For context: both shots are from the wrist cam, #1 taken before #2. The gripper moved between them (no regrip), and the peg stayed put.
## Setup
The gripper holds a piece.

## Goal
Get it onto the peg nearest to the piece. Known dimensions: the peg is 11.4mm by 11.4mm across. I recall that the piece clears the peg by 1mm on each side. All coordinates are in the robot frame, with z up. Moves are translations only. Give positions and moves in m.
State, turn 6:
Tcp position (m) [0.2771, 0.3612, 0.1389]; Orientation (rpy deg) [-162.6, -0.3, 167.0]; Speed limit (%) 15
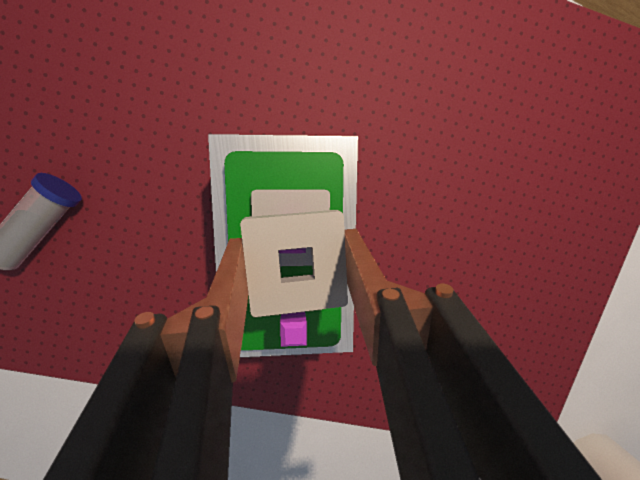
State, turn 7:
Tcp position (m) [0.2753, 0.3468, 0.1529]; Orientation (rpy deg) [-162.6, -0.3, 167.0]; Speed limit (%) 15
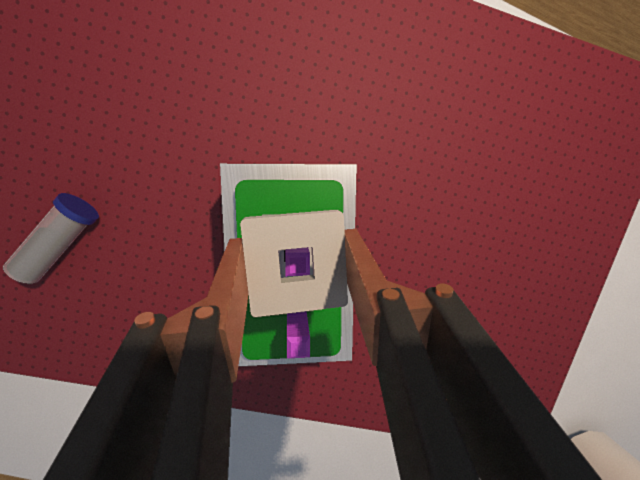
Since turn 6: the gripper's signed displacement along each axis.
[-0.0018, -0.0144, 0.0140]

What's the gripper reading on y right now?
0.3468
